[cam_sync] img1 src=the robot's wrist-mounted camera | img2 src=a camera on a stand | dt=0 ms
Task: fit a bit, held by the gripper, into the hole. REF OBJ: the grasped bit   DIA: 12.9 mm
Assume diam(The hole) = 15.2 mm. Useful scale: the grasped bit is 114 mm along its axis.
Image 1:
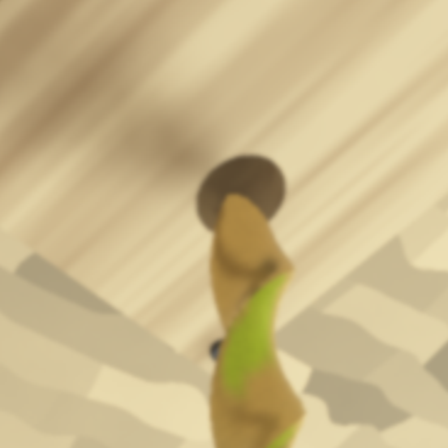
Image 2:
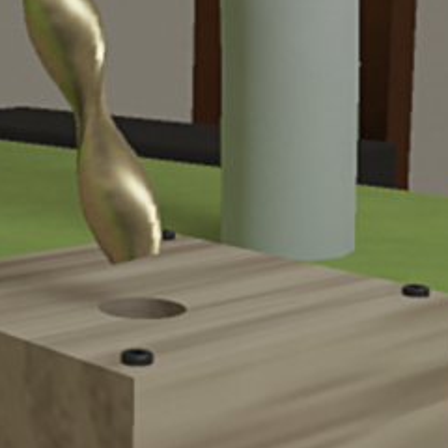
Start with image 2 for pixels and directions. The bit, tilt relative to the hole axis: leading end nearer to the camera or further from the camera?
Nearer

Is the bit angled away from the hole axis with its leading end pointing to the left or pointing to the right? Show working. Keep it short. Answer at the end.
Leading end at [136, 258]
30 mm back along its center line: [84, 91]
If it were straight, that would be at [138, 82]
The difference has a component of 54.8 px to the left
At about 5.91 px/mm, that's 54.8 / 5.91 = 9.3 mm
Its tail end leans asin(9.3 / 30) = 18° that way, so its leading end points to the right
Answer: Right

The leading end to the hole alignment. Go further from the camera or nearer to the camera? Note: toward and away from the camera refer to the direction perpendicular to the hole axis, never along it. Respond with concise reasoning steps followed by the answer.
Image 2: leading end at [136, 258], hole at [142, 308]
Image 1: leading end at [251, 230], hole at [241, 197]
Let g be the gap along the axis, d the offset away from image 2's camera, and s the offset to the right in image 2
s ≈ -1.2 mm
In image 2 it looks 8.3 mm out along the axis: 0.97 g + 0.25 d = 8.3
In image 1 it looks 4.7 mm out along the axis: 0.69 g - 0.65 d + 0.31 s = 4.7
Solving: g = 8.3 mm, d = 1.0 mm
Answer: Nearer
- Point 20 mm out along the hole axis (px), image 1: [282, 289]
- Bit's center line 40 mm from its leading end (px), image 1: [257, 398]
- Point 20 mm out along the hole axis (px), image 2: [144, 192]
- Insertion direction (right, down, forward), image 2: [-0.01, 0.99, 0.14]
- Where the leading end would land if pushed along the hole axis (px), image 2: [135, 306]
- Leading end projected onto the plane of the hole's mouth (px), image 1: [234, 192]

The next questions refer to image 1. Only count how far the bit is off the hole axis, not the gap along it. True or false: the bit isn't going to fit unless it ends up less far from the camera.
False

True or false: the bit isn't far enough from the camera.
True
